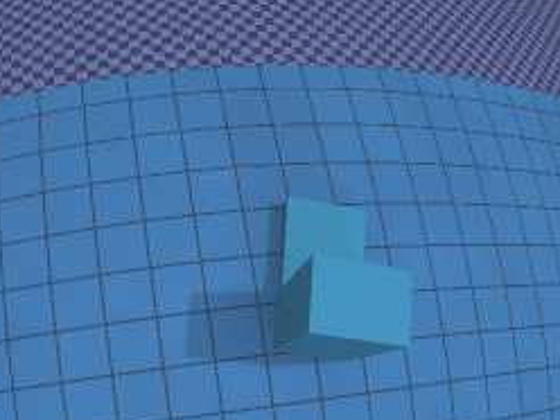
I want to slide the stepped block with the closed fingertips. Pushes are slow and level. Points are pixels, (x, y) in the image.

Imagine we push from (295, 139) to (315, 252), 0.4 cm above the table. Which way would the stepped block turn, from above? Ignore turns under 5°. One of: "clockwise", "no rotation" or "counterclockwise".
no rotation
